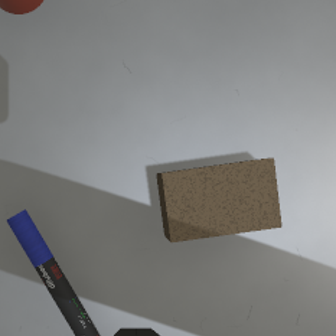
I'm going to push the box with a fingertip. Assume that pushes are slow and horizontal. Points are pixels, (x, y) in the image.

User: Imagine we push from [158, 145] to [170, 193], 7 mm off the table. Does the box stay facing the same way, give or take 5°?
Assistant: No
